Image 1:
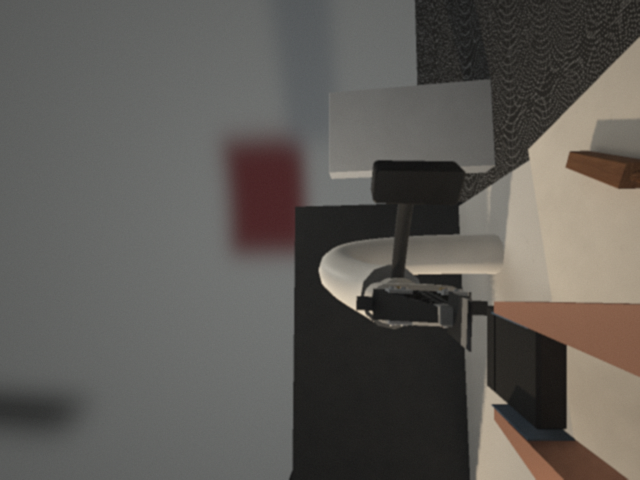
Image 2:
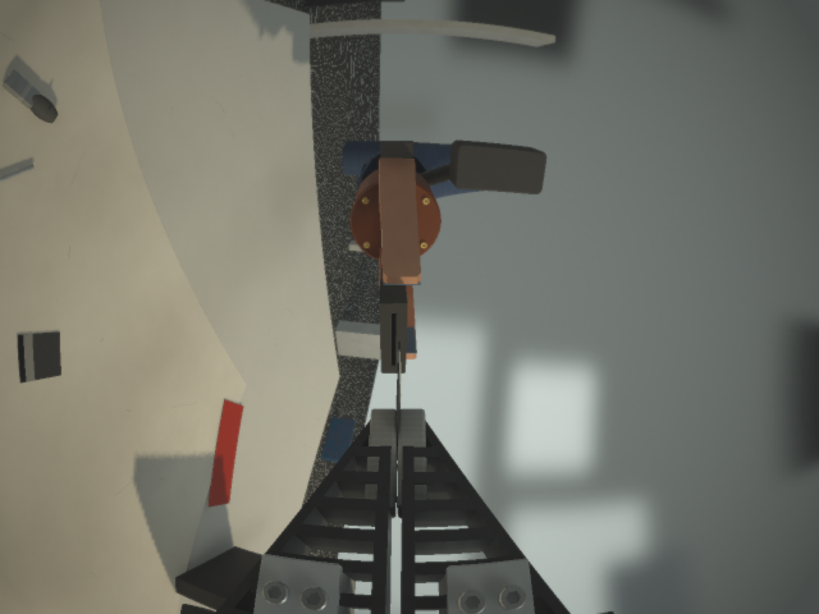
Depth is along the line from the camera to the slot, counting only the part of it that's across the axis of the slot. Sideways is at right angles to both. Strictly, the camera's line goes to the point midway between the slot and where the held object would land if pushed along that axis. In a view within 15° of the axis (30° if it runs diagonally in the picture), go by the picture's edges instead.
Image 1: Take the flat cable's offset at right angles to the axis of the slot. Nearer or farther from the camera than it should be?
nearer
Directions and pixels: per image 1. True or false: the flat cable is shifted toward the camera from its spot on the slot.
True
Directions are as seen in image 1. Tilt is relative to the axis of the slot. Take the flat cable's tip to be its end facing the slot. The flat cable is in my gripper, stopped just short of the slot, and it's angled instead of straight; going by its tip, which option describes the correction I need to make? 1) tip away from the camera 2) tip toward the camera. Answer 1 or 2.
1
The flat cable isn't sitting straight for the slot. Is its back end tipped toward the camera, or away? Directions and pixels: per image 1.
Away
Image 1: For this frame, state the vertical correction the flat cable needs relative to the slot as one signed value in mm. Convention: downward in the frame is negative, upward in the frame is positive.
-1 mm
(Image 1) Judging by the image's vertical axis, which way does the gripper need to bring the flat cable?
Down
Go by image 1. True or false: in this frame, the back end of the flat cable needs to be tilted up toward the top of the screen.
False
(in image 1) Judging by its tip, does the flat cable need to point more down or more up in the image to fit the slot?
up
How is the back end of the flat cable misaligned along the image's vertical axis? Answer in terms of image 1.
Tilted up
